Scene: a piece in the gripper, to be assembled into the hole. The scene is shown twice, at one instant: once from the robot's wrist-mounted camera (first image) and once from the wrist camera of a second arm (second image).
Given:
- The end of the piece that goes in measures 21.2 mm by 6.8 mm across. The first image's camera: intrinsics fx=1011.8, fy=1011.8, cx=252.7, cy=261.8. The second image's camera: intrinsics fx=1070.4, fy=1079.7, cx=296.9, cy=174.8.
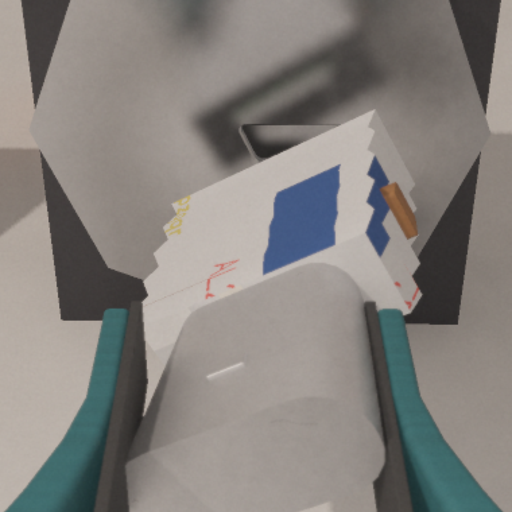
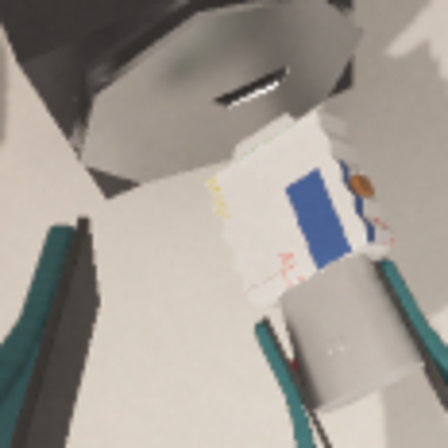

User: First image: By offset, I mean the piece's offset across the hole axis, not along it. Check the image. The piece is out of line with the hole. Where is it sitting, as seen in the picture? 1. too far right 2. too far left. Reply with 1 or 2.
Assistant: 2

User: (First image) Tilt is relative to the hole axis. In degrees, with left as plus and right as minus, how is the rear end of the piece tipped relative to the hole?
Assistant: +5°

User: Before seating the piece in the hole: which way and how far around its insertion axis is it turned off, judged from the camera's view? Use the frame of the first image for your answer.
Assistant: counterclockwise 30°

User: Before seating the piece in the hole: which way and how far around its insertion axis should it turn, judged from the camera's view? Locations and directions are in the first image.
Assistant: clockwise 30°
